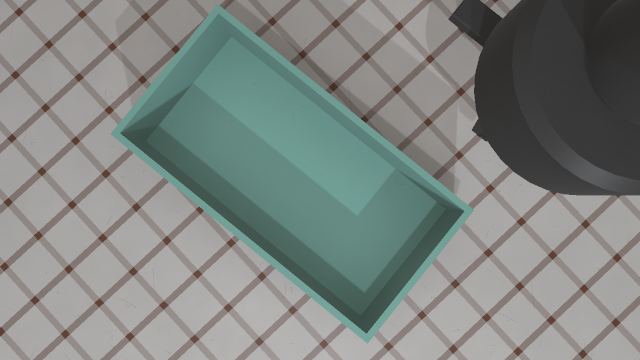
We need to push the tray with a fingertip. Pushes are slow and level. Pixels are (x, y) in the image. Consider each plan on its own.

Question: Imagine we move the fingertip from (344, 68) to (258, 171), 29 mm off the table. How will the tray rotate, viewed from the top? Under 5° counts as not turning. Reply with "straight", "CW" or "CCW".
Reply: CCW

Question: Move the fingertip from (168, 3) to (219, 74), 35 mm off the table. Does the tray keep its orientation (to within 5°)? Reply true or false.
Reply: true

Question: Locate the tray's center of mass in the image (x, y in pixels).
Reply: (294, 174)

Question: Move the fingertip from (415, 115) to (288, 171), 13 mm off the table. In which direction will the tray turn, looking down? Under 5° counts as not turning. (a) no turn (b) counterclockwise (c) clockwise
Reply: a

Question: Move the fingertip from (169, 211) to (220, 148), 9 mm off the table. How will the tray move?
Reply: It slides, and turns clockwise by about 15° (seen from above).

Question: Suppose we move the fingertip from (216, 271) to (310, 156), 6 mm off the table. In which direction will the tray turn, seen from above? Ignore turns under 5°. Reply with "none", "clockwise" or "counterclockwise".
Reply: none
